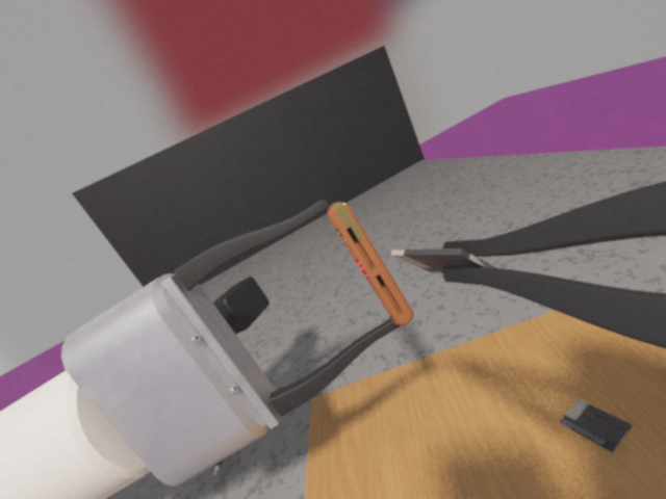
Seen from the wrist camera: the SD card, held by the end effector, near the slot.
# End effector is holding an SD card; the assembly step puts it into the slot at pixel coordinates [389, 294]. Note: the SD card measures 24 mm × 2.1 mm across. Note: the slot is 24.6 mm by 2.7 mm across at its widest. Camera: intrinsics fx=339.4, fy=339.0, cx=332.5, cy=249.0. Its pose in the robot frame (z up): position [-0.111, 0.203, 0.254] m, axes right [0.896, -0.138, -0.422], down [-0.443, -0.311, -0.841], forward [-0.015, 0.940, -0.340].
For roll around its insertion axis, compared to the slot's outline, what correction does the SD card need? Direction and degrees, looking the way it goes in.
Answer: Clockwise 37°
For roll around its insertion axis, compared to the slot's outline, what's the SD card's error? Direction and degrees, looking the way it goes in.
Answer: Counterclockwise 37°
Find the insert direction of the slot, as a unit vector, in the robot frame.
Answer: [0.00, 0.98, -0.17]
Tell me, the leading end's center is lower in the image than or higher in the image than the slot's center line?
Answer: Higher
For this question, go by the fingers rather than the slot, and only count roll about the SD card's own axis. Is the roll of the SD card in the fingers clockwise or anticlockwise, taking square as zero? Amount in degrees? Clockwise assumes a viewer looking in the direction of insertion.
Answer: Clockwise, 17°
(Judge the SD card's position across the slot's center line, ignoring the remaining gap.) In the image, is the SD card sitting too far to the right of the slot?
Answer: Yes
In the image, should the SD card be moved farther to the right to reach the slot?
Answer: No
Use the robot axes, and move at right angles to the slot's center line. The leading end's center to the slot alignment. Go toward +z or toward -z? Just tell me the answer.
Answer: -z
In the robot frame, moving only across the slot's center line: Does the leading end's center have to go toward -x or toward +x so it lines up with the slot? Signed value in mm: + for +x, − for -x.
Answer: -12
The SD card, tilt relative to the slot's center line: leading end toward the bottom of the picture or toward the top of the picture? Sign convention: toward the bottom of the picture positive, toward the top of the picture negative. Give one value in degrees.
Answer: 9
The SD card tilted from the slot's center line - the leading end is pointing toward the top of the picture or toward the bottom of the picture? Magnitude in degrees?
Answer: Down, 9°
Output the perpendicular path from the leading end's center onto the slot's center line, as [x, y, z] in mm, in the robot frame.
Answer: [-11.7, -3.6, -20.4]
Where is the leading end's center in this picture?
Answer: (411, 261)
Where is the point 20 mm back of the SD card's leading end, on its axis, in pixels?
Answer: (452, 262)
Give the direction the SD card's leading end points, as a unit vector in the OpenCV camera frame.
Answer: [-0.54, 0.02, 0.84]
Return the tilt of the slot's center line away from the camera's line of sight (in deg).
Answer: 21°
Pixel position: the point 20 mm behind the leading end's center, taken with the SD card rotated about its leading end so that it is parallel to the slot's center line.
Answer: (428, 272)
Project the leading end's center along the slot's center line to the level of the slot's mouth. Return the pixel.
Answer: (393, 249)
